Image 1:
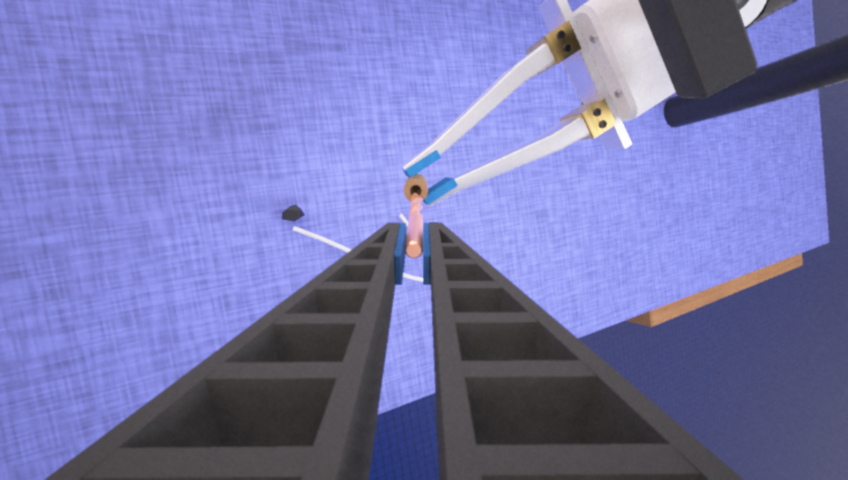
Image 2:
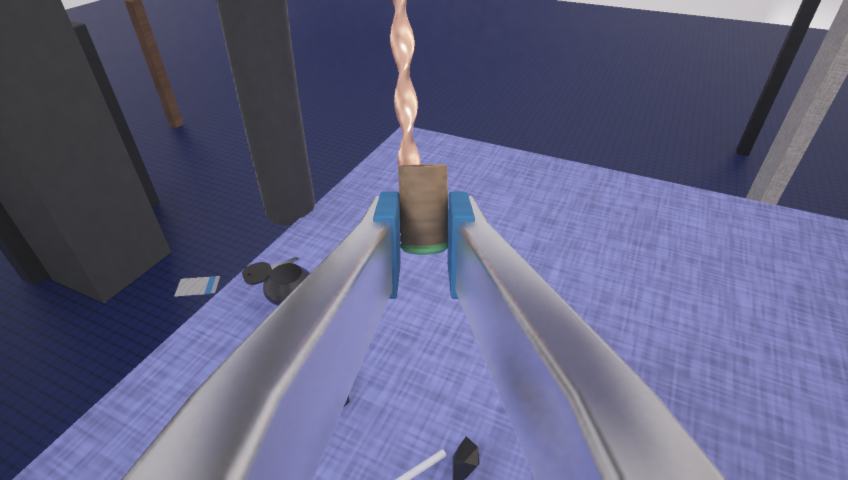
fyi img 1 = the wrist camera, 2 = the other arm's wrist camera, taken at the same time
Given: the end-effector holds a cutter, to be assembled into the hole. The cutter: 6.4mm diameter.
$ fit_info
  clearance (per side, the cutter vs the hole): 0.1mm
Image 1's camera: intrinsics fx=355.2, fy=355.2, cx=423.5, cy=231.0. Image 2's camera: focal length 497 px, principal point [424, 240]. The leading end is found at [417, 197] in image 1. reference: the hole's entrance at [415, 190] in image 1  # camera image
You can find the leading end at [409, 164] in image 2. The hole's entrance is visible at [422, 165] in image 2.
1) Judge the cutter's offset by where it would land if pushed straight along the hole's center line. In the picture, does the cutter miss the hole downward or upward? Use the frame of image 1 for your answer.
It misses downward in the picture.
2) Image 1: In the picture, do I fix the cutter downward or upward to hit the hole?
Fix it upward in the picture.
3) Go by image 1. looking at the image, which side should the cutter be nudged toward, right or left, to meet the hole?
left
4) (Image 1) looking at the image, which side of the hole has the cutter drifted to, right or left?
right
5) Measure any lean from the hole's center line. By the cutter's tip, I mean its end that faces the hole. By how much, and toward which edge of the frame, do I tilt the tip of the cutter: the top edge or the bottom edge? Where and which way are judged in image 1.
2° toward the bottom edge
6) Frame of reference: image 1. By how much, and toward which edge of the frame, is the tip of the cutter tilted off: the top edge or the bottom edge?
2° toward the top edge
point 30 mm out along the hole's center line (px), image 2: [419, 50]
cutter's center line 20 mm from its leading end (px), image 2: [405, 90]
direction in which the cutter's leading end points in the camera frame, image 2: [0.05, 0.98, 0.19]
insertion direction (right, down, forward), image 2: [0.02, 0.98, 0.21]
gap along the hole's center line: 0 mm
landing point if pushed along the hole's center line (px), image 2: [409, 165]
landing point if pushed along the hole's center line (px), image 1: [417, 197]
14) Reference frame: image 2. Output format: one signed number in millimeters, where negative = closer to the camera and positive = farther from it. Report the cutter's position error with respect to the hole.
1
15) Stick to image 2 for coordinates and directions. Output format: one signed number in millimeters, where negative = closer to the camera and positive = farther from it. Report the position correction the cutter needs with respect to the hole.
-1
